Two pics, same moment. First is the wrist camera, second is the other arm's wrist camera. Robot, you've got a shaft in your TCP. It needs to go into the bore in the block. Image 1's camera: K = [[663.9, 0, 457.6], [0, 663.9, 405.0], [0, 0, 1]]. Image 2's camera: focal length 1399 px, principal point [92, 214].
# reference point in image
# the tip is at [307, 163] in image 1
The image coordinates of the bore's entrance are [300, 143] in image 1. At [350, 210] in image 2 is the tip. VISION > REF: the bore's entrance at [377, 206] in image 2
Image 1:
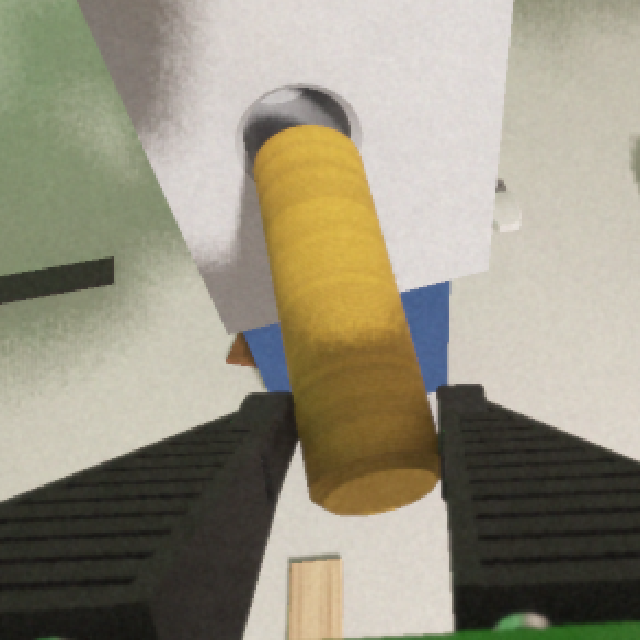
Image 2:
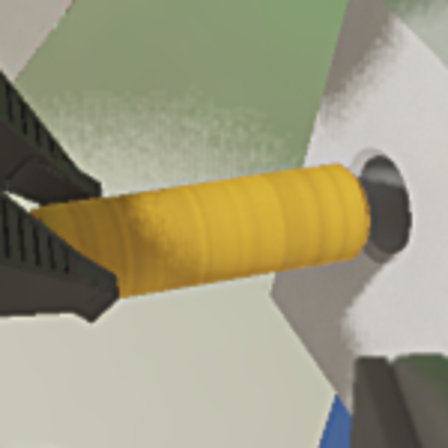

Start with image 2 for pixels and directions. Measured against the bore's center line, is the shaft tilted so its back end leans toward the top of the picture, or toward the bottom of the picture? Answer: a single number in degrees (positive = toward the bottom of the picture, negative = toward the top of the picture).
-1

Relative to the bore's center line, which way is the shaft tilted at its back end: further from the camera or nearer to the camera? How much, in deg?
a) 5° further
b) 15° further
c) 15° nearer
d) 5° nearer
a

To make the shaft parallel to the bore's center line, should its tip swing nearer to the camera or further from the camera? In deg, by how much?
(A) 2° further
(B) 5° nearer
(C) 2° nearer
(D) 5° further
D
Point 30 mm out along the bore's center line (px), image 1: [335, 243]
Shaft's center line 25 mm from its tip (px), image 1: [328, 257]
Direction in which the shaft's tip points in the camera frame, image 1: [-0.26, -0.86, 0.44]
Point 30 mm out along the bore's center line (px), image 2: [258, 227]
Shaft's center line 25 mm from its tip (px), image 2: [246, 226]
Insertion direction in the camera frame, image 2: [0.92, -0.15, 0.35]
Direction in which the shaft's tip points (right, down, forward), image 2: [0.95, -0.14, 0.27]
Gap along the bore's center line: 6.9 mm
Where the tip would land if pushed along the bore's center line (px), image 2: [377, 205]
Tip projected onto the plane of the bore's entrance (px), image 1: [300, 142]

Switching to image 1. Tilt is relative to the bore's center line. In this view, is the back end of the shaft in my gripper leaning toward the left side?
Yes
